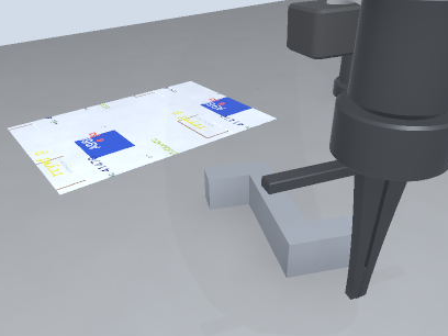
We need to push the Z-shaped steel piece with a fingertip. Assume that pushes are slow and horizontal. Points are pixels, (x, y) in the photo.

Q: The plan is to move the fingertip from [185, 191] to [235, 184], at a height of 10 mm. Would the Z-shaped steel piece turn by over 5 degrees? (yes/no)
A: yes
